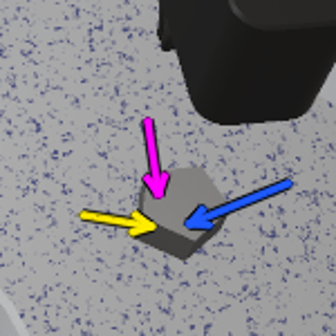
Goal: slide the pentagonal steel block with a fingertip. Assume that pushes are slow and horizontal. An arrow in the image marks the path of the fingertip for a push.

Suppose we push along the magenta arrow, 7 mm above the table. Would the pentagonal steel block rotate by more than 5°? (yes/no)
yes
